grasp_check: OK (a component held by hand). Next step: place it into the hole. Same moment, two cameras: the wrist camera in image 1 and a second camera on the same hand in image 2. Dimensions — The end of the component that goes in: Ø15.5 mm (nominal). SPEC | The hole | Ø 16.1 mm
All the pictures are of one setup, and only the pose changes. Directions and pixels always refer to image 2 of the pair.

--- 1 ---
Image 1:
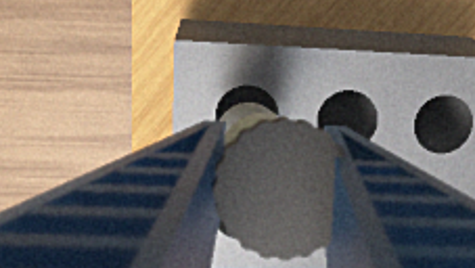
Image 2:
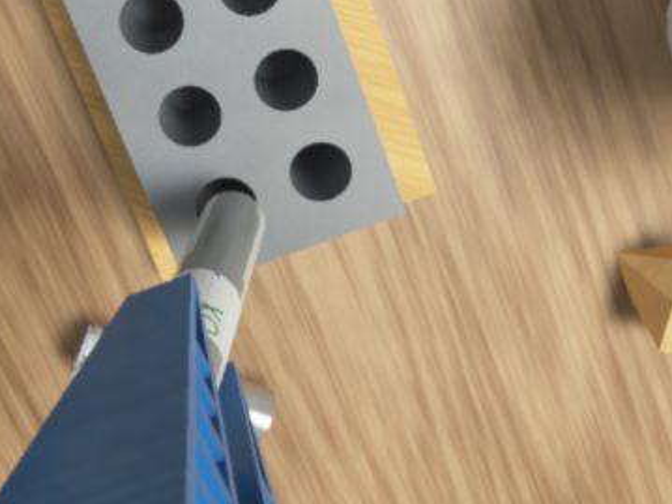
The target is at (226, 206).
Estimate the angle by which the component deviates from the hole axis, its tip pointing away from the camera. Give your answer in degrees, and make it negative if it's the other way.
-3

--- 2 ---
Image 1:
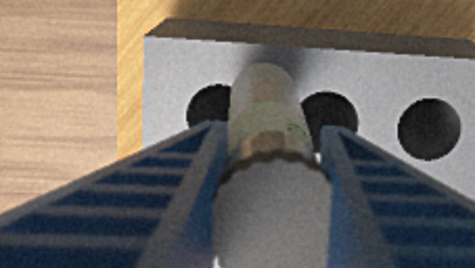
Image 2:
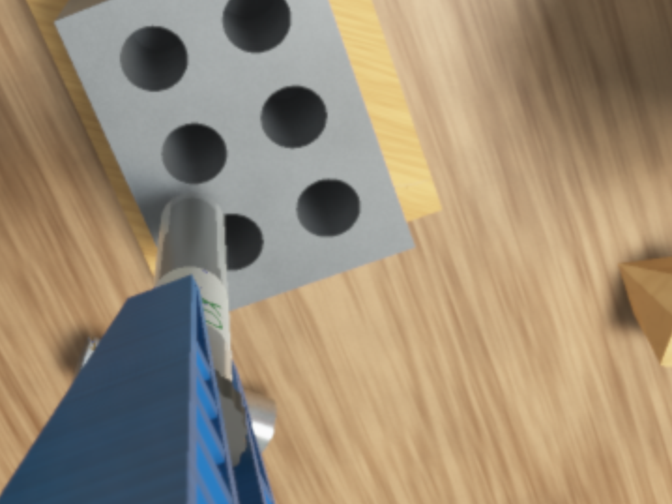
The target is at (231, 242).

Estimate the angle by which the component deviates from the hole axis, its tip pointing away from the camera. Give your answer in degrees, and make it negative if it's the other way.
3
